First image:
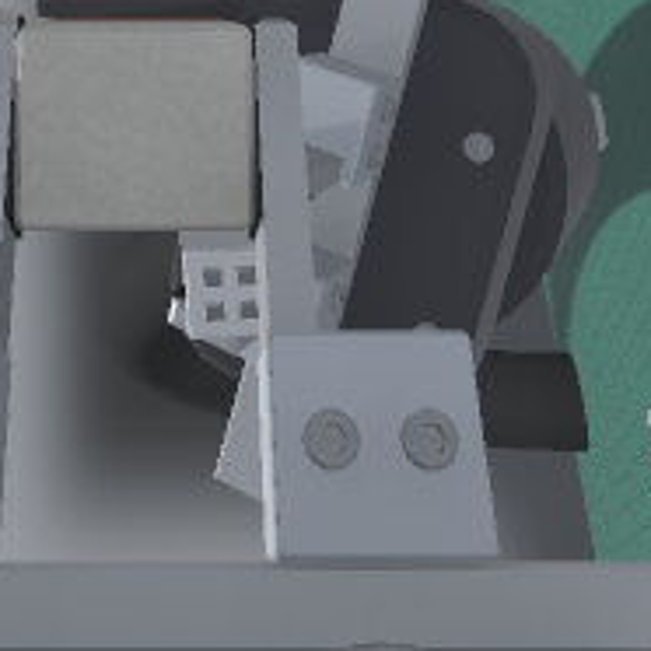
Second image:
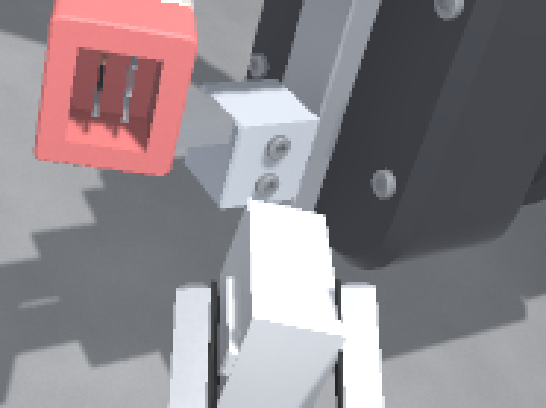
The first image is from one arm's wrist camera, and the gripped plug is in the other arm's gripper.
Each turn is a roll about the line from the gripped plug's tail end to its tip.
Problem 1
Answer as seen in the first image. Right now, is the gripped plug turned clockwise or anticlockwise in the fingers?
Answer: anticlockwise
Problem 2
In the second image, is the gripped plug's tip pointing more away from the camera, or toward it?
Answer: away
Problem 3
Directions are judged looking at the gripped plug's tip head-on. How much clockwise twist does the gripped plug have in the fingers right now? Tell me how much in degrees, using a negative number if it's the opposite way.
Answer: -18.9
